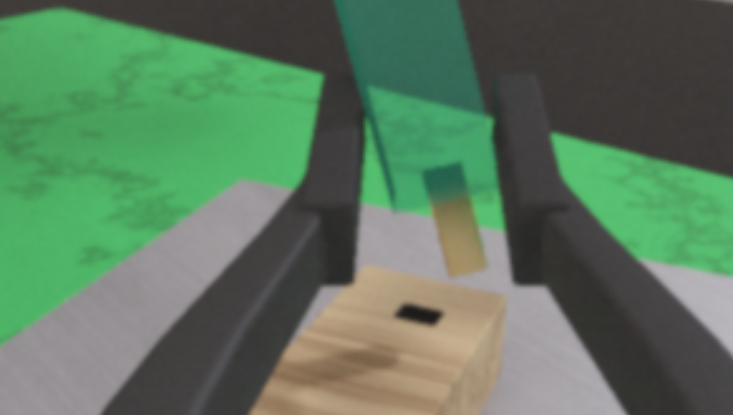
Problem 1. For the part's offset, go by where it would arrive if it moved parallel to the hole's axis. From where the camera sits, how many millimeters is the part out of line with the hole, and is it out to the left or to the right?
6.7 mm, to the right

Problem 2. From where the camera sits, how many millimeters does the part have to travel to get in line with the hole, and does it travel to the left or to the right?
6.7 mm, to the left

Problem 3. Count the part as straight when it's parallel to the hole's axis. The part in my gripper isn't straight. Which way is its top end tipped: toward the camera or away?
Away from the camera.

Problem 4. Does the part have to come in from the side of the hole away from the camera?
No

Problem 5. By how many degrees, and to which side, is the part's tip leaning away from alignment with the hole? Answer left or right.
17.7 degrees, right
